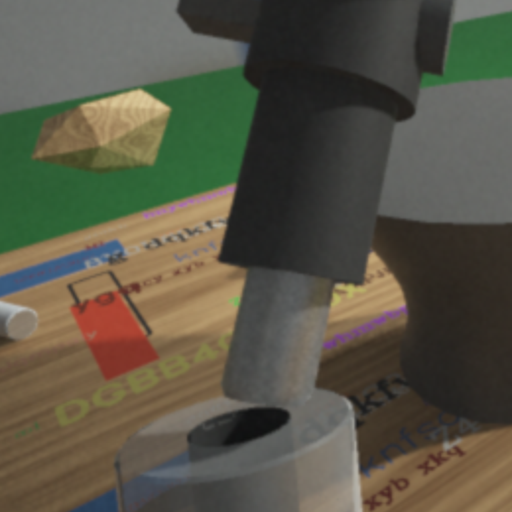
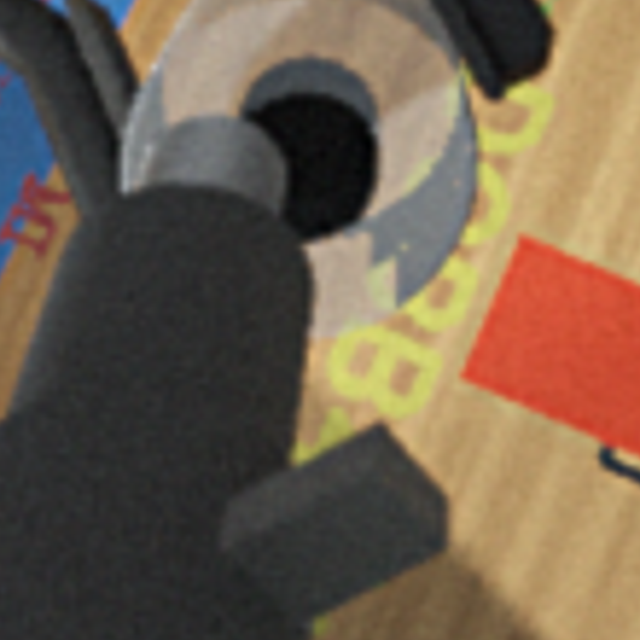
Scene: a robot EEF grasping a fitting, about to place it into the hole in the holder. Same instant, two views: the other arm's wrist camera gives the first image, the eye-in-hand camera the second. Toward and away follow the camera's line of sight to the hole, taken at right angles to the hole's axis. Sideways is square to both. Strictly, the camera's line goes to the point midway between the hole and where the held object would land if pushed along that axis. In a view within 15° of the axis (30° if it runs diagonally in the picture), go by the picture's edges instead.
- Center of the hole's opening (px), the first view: [240, 425]
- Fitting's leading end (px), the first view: [265, 399]
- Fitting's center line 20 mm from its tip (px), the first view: [310, 193]
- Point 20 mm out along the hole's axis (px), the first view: [220, 224]
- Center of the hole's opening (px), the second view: [303, 167]
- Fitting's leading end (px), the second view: [215, 166]
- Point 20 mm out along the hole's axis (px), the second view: [292, 259]
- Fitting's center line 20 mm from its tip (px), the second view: [162, 391]
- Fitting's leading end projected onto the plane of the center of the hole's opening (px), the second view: [219, 153]
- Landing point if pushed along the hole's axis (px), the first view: [268, 436]
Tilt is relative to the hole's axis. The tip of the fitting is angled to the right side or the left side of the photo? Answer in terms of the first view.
It is angled to the left side.
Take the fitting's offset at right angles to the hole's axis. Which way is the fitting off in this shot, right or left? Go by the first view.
It's off to the right.
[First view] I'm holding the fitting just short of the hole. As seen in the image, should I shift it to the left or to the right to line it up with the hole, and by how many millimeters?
To the left, 2.4 mm
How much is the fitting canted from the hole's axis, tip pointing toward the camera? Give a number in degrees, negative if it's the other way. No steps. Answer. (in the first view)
10
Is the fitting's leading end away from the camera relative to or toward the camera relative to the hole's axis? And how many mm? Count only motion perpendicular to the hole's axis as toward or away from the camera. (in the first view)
4.5 mm toward
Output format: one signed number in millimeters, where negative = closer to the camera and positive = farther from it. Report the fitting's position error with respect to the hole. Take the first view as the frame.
-4.5
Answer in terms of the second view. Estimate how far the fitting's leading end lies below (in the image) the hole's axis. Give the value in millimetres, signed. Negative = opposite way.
-1.1
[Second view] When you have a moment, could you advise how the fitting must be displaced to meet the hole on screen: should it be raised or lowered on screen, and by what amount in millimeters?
Lowered, 1.1 mm
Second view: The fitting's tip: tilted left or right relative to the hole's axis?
Right
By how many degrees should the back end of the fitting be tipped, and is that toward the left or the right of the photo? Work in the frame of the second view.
4°, toward the right.
